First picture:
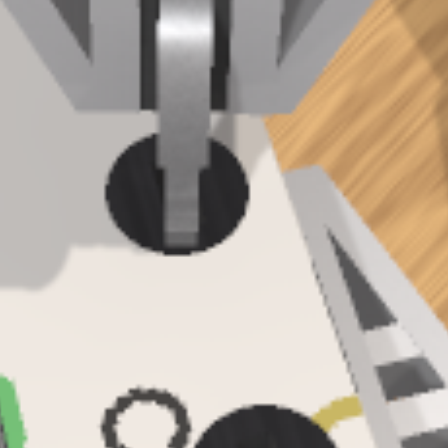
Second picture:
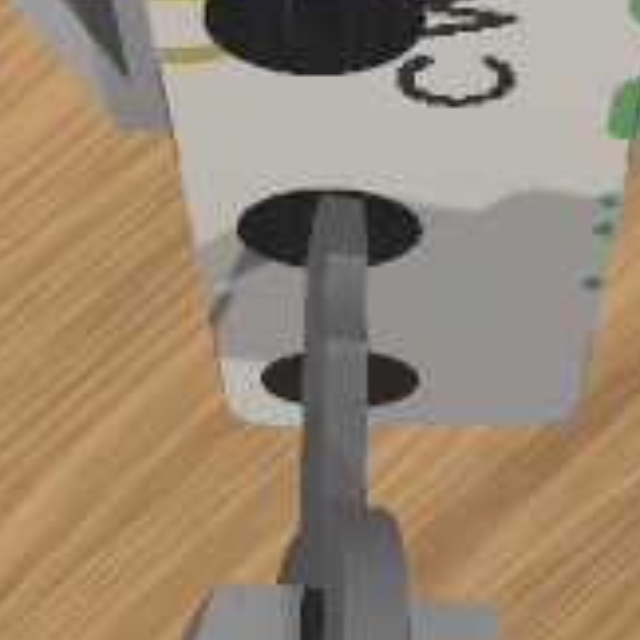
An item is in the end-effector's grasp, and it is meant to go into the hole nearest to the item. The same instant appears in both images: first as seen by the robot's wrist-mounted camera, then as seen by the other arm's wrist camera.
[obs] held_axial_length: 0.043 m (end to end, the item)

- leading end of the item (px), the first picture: [181, 234]
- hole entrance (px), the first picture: [177, 191]
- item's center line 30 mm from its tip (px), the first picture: [185, 35]
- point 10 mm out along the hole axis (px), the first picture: [178, 130]
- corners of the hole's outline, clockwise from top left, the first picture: [149, 161], [183, 153], [205, 222], [170, 231]
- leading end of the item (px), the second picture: [339, 203]
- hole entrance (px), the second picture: [329, 230]
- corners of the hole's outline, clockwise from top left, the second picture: [304, 206], [351, 206], [353, 253], [308, 253]
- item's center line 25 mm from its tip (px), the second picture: [332, 570]
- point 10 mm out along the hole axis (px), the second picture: [326, 365]
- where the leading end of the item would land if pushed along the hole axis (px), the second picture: [339, 201]
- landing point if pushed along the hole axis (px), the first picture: [181, 235]
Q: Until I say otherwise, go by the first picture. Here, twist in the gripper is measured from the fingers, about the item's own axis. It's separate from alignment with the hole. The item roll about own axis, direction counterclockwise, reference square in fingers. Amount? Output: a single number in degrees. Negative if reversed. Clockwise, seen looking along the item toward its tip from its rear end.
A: 0
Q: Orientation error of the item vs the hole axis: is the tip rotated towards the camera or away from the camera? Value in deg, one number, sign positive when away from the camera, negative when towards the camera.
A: 0
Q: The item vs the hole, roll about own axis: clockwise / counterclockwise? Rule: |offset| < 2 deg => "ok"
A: clockwise
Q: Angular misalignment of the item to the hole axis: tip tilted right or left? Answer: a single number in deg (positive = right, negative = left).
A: 0
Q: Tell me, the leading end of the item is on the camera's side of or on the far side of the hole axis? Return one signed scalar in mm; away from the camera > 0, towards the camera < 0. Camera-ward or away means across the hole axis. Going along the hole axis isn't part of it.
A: -4.5
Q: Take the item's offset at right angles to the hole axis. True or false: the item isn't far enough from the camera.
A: True
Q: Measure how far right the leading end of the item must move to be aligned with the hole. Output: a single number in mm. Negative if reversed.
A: -0.4
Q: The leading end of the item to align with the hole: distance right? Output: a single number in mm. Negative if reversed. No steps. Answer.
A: -0.4
